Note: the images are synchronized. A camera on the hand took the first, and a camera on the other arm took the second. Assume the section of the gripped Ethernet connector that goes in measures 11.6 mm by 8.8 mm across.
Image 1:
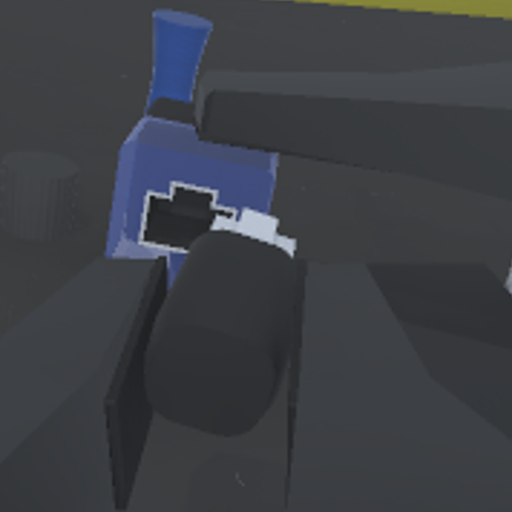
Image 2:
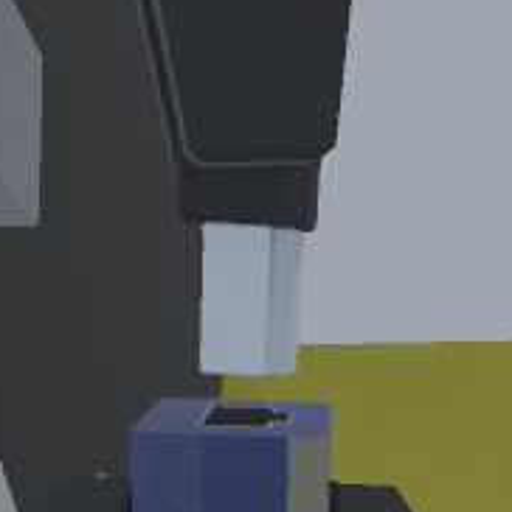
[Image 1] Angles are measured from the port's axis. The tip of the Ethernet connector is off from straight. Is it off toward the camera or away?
away

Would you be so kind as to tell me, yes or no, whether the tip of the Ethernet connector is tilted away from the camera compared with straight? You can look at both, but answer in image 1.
Yes

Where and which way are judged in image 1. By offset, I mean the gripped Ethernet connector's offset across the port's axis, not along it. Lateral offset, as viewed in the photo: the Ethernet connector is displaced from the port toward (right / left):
Right

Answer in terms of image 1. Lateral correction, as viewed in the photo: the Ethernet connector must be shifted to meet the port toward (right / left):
Left

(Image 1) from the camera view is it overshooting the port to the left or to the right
to the right

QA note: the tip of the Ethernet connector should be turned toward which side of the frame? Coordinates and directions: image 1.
Left

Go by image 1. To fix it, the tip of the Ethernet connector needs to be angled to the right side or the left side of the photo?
It needs to be angled to the left side.

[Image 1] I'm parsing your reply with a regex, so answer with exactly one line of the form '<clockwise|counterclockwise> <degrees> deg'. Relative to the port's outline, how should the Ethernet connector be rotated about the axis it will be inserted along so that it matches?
counterclockwise 6 deg

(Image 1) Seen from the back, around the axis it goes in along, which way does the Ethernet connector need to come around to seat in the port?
Counterclockwise

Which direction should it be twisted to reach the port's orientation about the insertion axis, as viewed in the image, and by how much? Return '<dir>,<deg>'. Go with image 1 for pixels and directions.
counterclockwise,6
